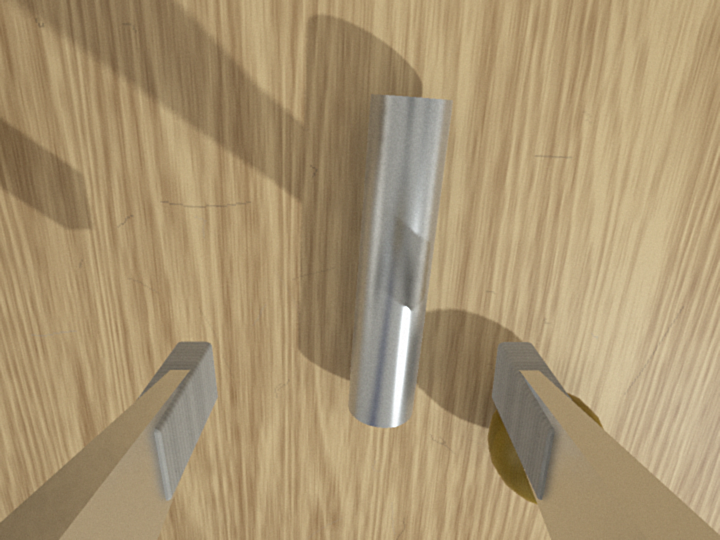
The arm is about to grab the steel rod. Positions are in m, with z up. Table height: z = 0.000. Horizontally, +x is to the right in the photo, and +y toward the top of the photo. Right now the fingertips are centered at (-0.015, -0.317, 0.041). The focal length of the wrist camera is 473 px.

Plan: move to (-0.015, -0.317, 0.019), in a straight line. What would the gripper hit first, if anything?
Nothing

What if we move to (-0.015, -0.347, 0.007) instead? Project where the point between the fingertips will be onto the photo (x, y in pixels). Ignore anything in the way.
(355, 391)
